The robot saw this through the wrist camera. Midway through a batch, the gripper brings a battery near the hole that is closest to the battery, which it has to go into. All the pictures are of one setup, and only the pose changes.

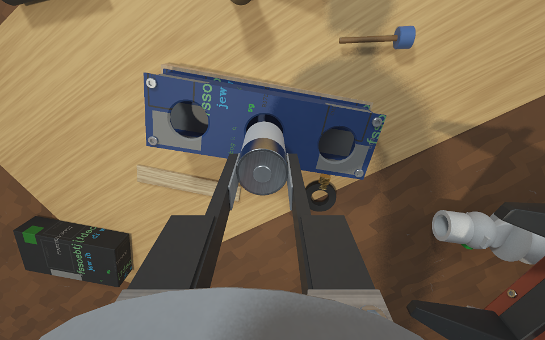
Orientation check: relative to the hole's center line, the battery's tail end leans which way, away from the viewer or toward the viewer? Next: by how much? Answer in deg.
0°
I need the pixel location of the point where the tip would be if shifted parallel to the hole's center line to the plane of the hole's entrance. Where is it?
(264, 133)
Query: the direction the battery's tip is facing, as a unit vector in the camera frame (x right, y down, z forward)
[-0.01, -0.43, 0.90]
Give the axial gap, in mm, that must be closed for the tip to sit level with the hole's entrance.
14.6 mm

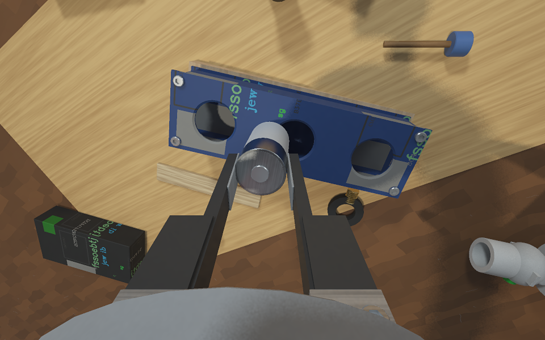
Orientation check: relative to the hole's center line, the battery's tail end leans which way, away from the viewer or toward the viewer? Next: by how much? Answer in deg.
0°
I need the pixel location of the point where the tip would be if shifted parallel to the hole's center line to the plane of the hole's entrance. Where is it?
(269, 140)
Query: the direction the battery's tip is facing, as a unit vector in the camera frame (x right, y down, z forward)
[0.09, -0.43, 0.90]
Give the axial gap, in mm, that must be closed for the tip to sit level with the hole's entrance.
0.2 mm

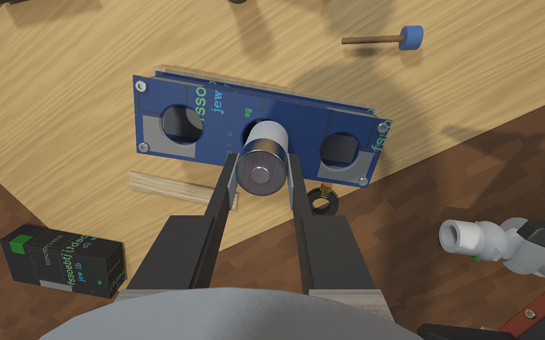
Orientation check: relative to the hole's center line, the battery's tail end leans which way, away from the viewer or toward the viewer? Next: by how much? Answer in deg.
away, 2°
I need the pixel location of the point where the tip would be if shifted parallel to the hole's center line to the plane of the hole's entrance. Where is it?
(268, 138)
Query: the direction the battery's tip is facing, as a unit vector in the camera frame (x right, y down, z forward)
[0.07, -0.45, 0.89]
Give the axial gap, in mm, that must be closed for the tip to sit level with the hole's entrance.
2.0 mm

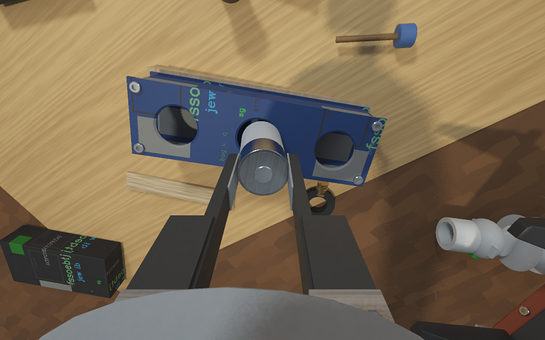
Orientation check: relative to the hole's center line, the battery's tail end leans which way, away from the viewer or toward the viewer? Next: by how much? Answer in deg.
0°
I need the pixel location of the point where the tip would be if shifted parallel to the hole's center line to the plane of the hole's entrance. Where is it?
(261, 138)
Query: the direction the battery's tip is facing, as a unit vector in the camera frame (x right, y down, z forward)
[-0.06, -0.44, 0.90]
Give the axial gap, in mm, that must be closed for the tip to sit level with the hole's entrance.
2.3 mm
